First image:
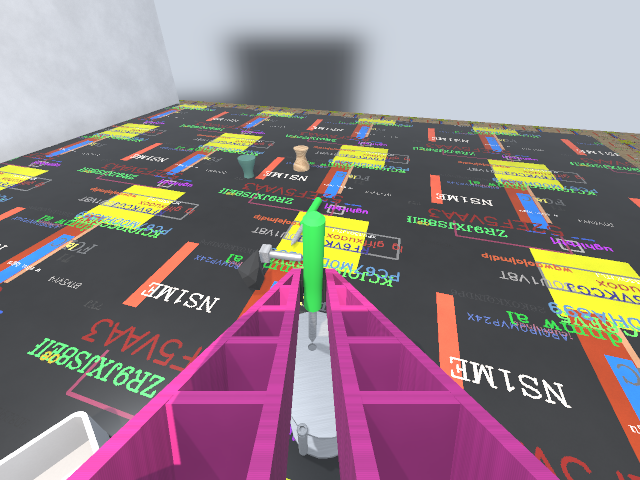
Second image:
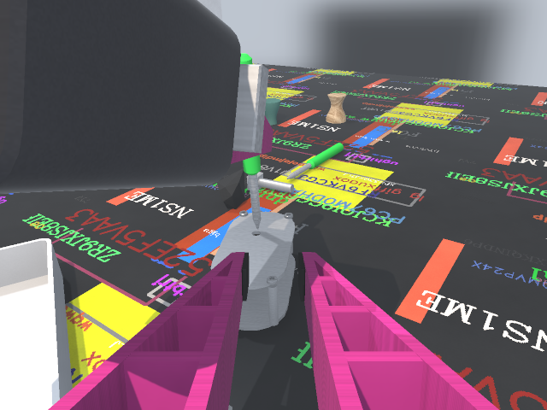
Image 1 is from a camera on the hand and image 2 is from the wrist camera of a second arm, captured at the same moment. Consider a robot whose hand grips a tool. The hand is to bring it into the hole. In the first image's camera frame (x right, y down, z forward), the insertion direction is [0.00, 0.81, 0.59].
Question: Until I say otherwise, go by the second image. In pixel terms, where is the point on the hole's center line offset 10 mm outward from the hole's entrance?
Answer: (255, 218)

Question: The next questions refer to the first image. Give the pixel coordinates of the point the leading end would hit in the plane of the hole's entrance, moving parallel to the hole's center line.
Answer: (312, 343)

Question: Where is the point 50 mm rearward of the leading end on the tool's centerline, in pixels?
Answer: (312, 293)

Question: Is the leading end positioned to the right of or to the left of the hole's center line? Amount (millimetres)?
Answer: Right, 0.1 mm

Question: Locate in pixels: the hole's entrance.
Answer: (312, 347)

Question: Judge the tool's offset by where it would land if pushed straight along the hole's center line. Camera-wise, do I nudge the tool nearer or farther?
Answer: nearer

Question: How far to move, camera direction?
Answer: 2.6 mm toward the camera.

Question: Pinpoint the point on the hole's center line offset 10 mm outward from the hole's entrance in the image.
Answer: (312, 337)

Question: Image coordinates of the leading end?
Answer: (312, 342)

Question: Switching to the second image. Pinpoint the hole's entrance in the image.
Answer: (256, 233)

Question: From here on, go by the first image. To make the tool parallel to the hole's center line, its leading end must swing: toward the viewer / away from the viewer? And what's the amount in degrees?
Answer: Toward, 6 degrees

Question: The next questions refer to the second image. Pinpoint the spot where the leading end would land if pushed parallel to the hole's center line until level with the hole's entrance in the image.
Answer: (257, 231)

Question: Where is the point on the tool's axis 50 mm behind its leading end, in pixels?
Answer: (250, 153)

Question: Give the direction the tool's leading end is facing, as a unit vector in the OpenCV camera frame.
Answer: [0.06, 0.84, 0.54]

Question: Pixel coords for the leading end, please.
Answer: (257, 229)

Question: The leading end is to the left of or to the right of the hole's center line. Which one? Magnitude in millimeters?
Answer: Right, 1.0 mm

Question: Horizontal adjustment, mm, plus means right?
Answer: -1.0 mm

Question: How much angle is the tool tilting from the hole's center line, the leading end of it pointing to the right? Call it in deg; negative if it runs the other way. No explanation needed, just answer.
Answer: 2

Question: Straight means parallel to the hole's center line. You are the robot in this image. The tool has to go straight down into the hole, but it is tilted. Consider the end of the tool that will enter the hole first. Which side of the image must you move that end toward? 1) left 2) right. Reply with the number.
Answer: 1
